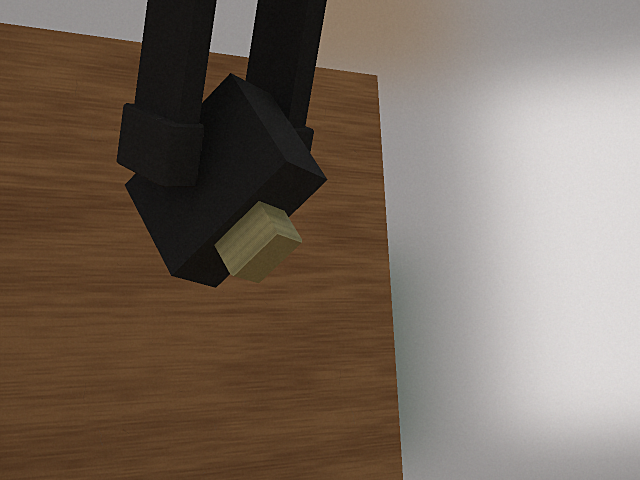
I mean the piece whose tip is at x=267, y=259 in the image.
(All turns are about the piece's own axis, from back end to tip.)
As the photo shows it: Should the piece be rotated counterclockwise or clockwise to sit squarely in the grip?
Counterclockwise
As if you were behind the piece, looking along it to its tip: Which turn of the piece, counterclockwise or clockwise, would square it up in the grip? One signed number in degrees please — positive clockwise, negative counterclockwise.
20
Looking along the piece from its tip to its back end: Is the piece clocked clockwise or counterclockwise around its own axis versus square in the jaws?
Clockwise
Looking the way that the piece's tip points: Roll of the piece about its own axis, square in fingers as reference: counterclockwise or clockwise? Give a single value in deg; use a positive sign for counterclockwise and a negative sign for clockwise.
20
